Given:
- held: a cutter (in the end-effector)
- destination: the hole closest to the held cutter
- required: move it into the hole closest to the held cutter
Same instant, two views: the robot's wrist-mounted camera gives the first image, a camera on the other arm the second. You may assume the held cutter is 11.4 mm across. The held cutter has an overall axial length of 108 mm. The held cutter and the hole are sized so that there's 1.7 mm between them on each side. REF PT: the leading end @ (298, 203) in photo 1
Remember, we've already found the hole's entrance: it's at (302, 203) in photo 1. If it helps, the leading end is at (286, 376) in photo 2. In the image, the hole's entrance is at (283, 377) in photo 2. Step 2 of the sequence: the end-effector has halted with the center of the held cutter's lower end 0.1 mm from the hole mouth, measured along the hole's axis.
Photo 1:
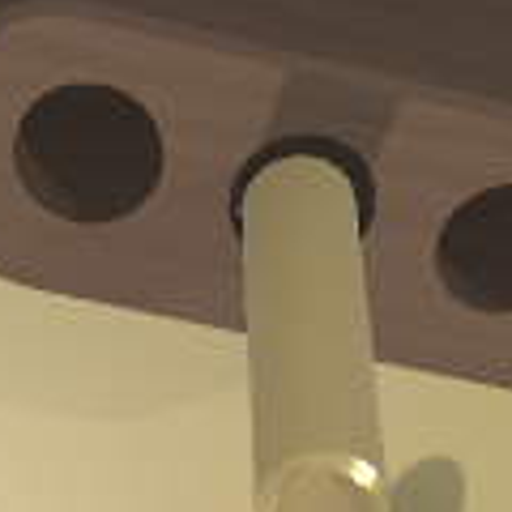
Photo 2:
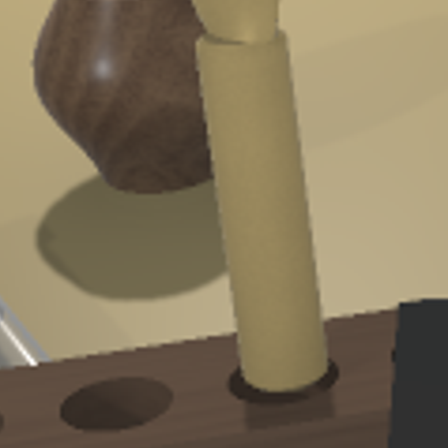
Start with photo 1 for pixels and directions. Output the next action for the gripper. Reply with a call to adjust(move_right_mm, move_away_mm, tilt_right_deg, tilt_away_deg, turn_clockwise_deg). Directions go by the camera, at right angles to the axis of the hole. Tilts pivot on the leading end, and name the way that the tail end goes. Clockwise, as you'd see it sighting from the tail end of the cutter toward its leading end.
adjust(0.4, 0.2, 0, 0, 0)
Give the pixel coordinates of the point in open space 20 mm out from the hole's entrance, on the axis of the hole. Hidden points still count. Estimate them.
(311, 318)
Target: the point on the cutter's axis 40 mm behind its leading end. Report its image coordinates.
(317, 450)
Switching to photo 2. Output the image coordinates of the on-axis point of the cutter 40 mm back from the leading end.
(248, 98)
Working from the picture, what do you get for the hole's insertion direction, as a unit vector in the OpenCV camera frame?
[0.06, 0.89, 0.46]
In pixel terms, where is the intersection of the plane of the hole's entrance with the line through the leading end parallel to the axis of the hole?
(286, 377)
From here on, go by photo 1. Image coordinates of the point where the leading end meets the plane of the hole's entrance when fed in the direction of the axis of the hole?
(298, 202)
